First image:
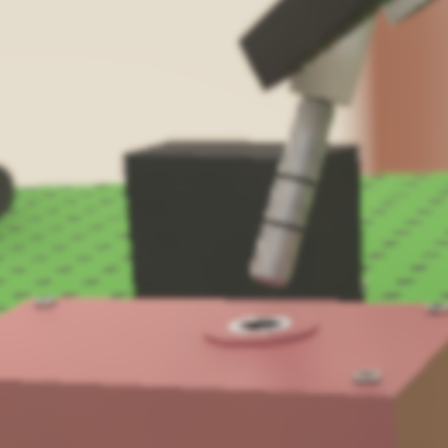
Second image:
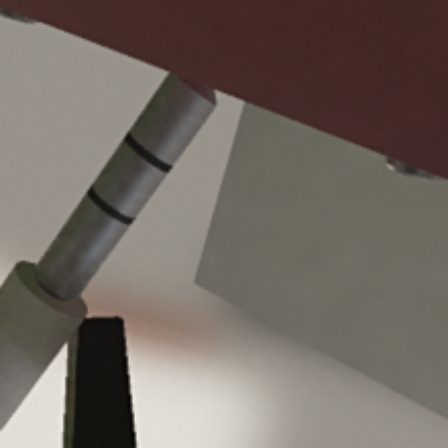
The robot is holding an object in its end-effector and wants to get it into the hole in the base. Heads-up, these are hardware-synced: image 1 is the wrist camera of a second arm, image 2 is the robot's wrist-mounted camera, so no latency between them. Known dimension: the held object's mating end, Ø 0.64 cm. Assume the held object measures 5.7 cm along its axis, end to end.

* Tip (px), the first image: [268, 282]
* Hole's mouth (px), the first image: [260, 324]
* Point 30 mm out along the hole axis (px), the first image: [250, 130]
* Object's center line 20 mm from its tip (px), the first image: [301, 161]
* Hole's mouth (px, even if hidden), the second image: [294, 82]
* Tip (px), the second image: [199, 79]
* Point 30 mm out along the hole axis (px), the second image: [212, 352]
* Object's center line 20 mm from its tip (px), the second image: [97, 224]
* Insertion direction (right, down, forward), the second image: [0.25, -0.85, -0.47]
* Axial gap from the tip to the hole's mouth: 3.4 mm
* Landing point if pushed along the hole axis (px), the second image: [207, 47]
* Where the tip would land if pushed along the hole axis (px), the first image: [269, 303]
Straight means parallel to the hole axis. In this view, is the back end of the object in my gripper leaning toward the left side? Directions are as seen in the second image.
Yes
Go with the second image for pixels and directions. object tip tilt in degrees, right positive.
21.7
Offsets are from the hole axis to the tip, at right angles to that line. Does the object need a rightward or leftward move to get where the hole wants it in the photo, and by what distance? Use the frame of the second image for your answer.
Rightward, 9.6 mm
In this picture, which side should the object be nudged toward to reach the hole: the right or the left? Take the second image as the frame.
It should be nudged toward the right.
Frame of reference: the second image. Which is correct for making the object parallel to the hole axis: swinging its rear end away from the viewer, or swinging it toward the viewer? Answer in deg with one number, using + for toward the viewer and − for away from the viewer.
-2.6
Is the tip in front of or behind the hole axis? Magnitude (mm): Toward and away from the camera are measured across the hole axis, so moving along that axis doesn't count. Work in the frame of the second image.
9.8 mm behind
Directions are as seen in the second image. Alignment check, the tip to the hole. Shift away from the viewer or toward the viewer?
Toward
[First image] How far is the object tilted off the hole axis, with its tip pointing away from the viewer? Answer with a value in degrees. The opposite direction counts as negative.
-11.7
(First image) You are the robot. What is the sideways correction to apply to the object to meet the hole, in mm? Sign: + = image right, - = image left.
-1.6 mm
